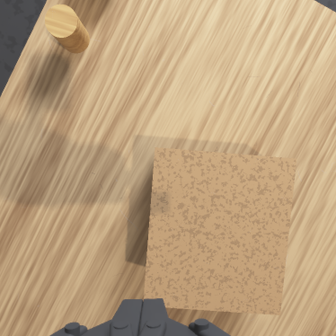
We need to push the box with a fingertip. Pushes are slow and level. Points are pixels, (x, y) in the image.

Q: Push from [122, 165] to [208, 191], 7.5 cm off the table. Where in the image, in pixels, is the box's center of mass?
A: [211, 221]

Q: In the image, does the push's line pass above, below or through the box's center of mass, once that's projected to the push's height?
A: Above it

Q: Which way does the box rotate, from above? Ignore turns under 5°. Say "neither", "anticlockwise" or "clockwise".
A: clockwise
